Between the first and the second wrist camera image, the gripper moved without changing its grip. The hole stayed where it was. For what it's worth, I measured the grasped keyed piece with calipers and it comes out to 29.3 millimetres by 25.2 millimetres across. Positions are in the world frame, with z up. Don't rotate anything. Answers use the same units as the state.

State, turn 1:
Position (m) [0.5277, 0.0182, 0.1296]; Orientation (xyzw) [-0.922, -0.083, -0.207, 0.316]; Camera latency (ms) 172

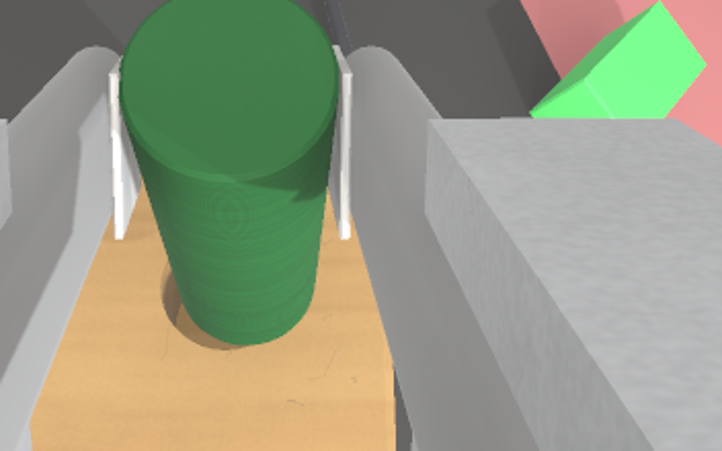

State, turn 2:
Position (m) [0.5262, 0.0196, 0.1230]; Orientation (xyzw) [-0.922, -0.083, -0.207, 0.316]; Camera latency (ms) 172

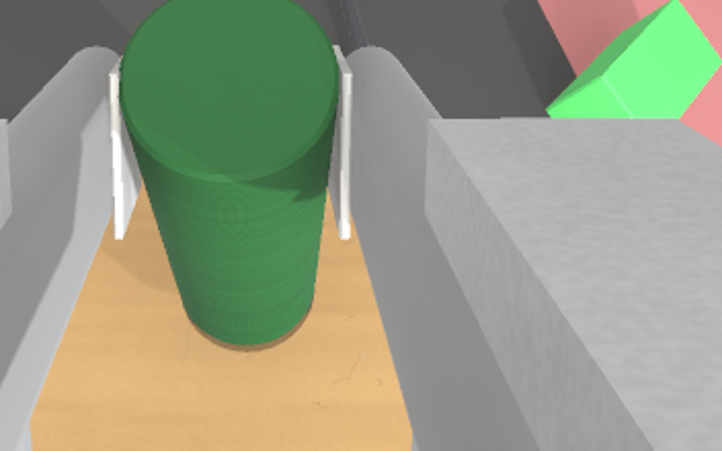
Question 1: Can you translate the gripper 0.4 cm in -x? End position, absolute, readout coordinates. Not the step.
[0.5222, 0.0196, 0.1230]
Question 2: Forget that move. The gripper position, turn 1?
[0.5277, 0.0182, 0.1296]
